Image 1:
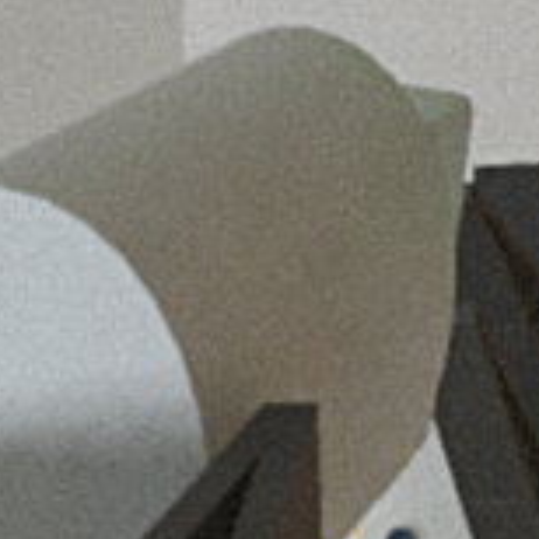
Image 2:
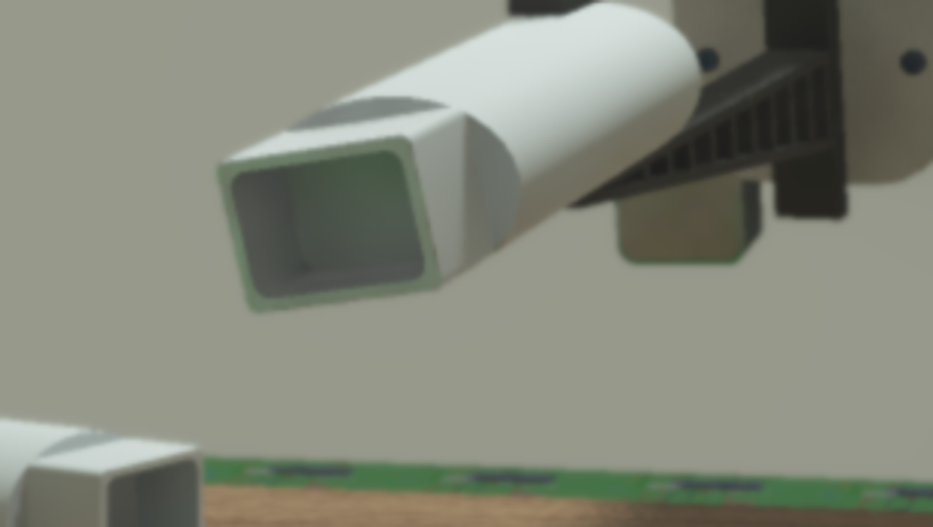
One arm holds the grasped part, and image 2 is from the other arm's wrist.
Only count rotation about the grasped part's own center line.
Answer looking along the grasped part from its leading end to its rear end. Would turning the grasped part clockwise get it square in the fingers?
Yes

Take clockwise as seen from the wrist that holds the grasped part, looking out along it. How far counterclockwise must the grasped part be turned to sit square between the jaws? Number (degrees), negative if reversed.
+8.8

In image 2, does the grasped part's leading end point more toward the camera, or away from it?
Toward
